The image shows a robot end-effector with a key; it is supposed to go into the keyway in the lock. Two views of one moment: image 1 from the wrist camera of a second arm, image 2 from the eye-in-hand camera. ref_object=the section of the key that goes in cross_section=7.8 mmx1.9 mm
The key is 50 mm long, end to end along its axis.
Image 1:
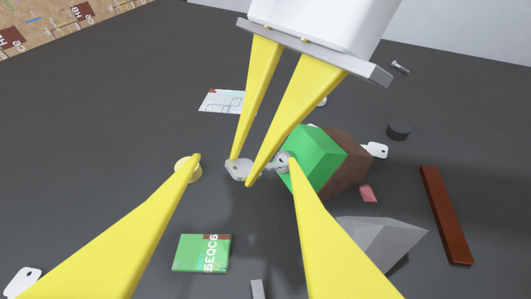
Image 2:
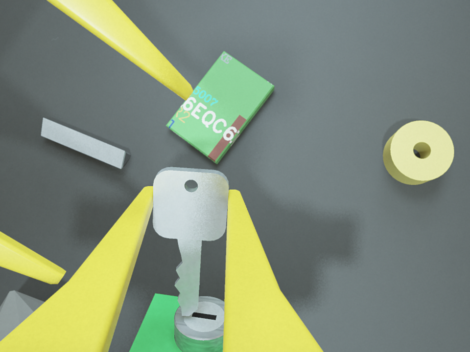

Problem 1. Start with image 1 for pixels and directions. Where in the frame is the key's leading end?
(285,165)

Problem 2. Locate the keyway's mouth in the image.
(281,162)

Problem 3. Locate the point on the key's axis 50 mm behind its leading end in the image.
(229,170)

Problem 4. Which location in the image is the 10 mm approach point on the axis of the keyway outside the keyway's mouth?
(273,161)

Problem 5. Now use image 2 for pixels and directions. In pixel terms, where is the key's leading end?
(185,314)

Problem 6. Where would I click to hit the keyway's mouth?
(204,316)

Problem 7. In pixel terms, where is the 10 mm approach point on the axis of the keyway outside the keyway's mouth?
(204,293)

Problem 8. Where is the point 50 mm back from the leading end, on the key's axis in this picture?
(192,171)

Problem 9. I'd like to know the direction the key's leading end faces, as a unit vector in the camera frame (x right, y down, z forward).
[-0.07, 0.94, 0.35]

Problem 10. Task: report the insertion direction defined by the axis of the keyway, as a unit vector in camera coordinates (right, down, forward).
[-0.04, 0.89, 0.46]

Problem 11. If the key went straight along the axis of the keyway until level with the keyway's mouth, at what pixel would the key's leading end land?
(185,317)

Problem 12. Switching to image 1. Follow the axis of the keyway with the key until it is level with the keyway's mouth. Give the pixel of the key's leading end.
(286,165)

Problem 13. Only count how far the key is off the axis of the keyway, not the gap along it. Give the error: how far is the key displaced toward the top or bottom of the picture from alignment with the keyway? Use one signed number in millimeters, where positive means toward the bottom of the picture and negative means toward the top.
+2.5 mm

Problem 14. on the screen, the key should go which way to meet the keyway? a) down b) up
b

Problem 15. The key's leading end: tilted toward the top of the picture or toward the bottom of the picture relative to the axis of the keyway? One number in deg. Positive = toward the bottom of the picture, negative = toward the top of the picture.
-5

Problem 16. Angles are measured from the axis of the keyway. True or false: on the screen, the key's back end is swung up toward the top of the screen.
False

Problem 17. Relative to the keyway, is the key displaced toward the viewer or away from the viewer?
Toward the viewer

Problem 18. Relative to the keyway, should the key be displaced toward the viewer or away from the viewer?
Away from the viewer

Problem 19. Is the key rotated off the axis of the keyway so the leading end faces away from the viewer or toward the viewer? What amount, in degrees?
Toward, 5°

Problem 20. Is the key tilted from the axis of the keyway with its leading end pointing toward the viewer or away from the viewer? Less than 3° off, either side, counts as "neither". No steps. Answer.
Toward

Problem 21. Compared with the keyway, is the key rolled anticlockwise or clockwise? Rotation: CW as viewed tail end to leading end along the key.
Anticlockwise

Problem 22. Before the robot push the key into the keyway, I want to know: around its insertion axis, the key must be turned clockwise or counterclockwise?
Clockwise
